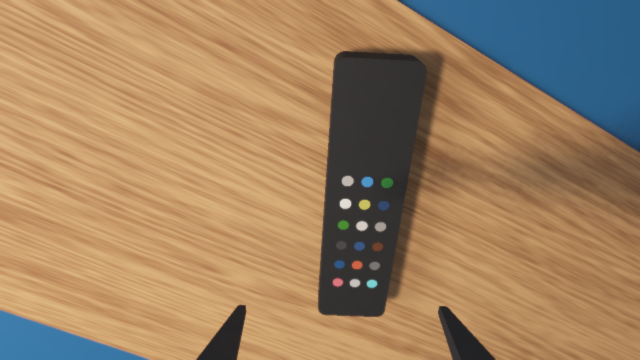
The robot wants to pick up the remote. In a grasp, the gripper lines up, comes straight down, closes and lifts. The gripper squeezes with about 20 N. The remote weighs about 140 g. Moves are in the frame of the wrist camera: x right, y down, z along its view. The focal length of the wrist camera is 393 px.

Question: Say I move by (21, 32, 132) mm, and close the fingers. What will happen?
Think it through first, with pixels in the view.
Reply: Open fingertips: (308, 292) and (413, 293)
Their height above the table: 12 mm
Way in: clear.
The fingers overlap it by 8 mm from their tips.
Width at the pads: 48 mm
Once gripped, the pads press on it head-on.
Weight: about 140 g
Center of mass: (362, 201), 77 mm horizontally from the middle of where it's gripped
The pads can hold that.
Answer: It's held firmly, and lifts cleanly.
